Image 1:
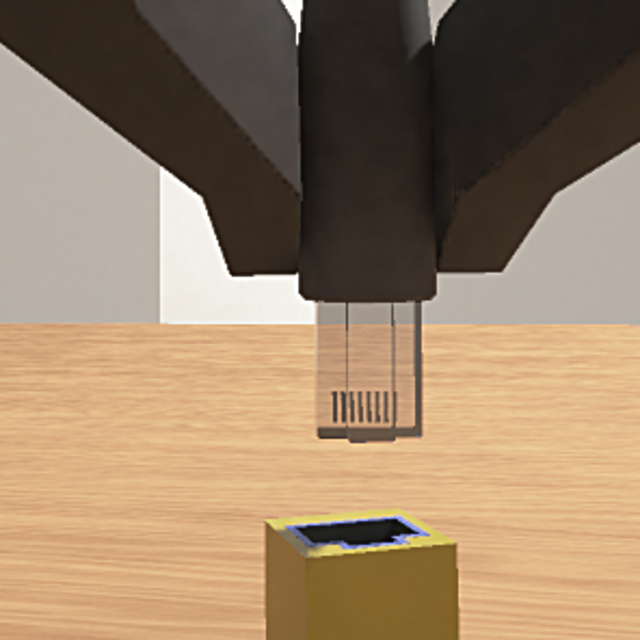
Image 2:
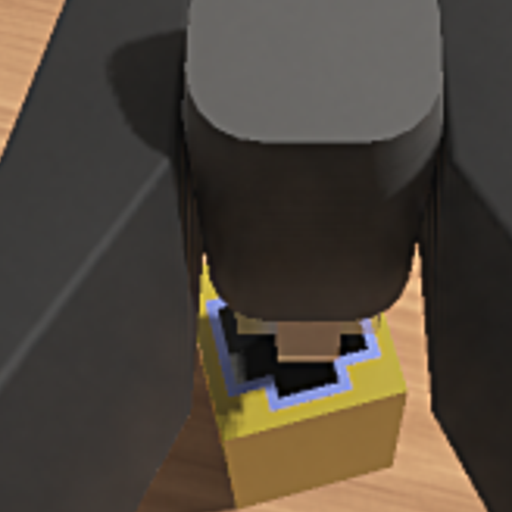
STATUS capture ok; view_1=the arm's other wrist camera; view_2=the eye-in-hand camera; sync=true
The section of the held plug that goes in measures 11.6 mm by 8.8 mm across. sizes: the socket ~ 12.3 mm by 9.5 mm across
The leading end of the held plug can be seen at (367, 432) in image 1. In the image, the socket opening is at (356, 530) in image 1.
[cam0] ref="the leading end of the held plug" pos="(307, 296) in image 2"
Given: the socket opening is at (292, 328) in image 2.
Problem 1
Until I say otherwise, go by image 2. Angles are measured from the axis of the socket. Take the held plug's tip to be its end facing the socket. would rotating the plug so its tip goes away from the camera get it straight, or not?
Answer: no
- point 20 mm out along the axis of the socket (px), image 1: (352, 349)
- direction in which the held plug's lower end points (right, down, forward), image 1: [0.00, 1.00, -0.07]
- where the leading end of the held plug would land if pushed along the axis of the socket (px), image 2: (308, 335)
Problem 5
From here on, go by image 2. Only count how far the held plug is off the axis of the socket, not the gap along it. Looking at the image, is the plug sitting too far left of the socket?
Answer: No
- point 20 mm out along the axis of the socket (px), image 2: (289, 252)
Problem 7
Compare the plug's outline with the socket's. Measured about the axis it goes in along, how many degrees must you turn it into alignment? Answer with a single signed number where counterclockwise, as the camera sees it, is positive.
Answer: +15.2 degrees
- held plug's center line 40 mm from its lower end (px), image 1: (364, 78)
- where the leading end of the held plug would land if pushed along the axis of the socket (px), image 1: (369, 531)
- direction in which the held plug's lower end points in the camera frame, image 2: [-0.01, 0.46, 0.89]
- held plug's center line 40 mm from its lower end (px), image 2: (312, 107)
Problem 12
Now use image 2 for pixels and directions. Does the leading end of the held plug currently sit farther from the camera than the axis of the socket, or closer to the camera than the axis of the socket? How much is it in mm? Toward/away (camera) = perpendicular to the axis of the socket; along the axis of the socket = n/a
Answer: closer, 1 mm
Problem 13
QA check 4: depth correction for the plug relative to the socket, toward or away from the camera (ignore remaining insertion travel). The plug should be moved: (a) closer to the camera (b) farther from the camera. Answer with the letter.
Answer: b
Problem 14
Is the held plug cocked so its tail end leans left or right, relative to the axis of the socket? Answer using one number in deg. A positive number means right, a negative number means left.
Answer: 0.5
